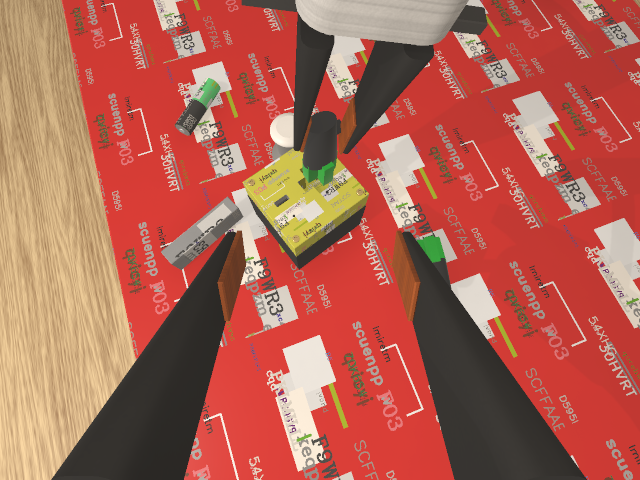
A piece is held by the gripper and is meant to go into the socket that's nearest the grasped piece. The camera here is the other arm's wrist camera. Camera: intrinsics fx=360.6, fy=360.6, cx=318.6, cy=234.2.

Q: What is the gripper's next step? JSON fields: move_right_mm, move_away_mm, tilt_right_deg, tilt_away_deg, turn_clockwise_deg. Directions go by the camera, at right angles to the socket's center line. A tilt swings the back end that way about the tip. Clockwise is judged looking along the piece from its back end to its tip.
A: {"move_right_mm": -3.6, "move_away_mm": 5.5, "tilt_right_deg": -1, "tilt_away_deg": -1, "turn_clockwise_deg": -5}
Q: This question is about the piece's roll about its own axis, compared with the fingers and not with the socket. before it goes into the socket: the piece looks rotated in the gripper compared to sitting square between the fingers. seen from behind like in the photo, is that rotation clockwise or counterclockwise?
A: counterclockwise
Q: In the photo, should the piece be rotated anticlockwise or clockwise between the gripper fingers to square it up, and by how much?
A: It should be rotated 29.9° clockwise between the fingers.
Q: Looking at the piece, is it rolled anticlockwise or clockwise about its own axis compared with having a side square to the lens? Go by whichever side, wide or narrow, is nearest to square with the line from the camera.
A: Anticlockwise
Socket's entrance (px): x=314, y=177
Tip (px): x=319, y=171
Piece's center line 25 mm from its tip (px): x=320, y=154
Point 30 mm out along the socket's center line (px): x=314, y=159
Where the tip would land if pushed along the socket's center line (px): x=319, y=183
